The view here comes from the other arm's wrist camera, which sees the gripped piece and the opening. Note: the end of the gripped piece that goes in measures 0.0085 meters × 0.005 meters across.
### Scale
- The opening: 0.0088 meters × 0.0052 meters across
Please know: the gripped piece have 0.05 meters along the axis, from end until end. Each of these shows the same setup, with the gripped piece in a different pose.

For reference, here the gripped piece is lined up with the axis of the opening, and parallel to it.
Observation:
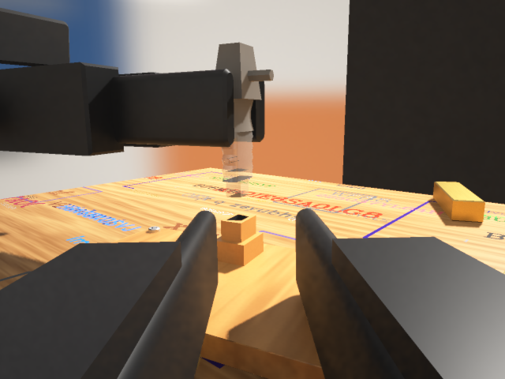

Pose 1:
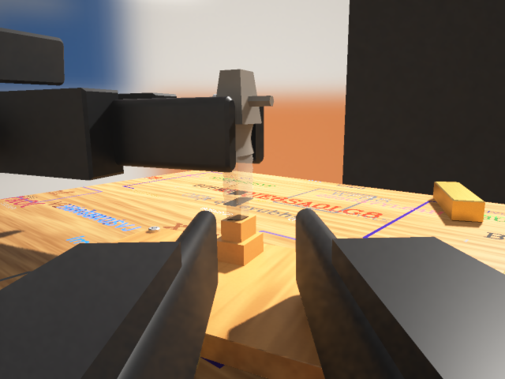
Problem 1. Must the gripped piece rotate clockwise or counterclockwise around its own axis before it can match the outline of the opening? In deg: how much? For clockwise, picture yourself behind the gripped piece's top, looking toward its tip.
0.0°
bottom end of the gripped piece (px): (238, 217)

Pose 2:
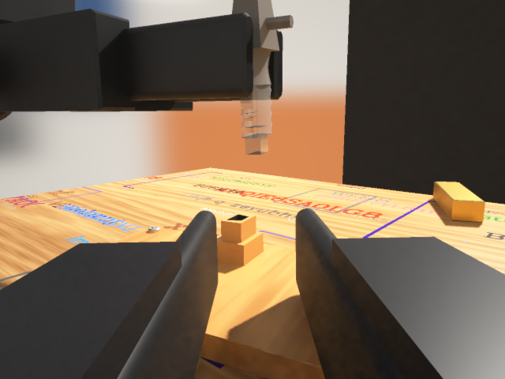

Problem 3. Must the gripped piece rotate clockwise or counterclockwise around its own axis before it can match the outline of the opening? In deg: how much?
0.0°
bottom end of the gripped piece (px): (257, 153)

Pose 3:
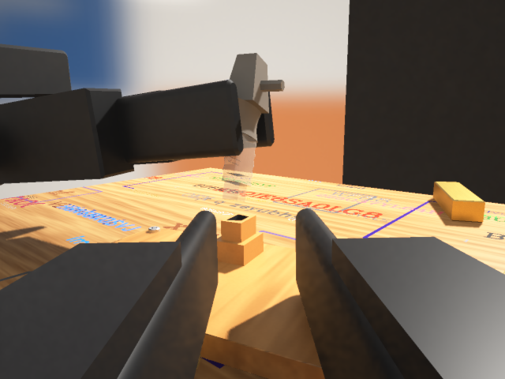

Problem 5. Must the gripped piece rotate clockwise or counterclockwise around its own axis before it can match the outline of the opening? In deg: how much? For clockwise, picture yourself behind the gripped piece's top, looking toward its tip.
1.3° clockwise
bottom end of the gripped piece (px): (234, 200)
